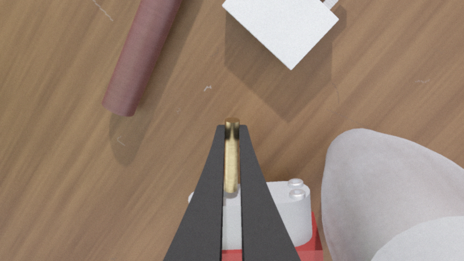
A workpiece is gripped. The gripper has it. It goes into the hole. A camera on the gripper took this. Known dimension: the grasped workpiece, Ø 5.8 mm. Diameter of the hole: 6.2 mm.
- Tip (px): (230, 188)
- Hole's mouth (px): (220, 194)
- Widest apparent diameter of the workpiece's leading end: 14 px
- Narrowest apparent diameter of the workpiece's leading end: 7 px
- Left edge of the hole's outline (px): (213, 195)
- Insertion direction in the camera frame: [0.11, 0.96, 0.27]
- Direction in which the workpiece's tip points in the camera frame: [-0.02, 0.92, 0.40]
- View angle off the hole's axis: 65°
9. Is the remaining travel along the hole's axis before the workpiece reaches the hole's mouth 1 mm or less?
No
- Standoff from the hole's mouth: 3.9 mm
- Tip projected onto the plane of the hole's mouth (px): (231, 197)
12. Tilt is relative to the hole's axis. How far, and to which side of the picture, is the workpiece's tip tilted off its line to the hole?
7° to the left
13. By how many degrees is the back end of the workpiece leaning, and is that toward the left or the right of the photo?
7°, toward the right.
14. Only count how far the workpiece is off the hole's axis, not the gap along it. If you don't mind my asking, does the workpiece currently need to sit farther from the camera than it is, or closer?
farther
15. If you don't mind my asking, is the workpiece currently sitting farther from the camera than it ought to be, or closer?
closer
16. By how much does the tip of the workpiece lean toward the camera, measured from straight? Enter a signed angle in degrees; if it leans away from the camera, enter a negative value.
-8°
